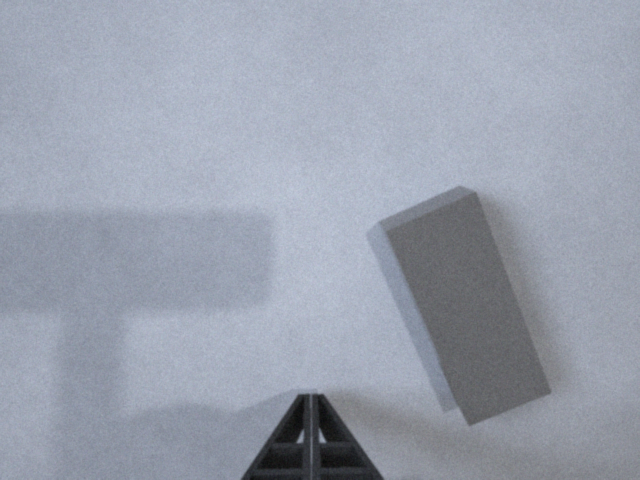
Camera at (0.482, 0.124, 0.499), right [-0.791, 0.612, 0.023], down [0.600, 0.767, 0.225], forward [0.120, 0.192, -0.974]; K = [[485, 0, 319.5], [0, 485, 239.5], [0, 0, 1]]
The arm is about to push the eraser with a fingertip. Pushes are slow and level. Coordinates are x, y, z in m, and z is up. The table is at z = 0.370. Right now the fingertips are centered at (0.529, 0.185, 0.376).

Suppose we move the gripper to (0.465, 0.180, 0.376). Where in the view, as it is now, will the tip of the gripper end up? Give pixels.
(489, 260)

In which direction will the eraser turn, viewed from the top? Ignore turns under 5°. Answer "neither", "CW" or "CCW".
CW

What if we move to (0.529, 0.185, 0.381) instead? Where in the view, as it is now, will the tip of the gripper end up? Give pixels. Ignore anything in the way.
(311, 419)
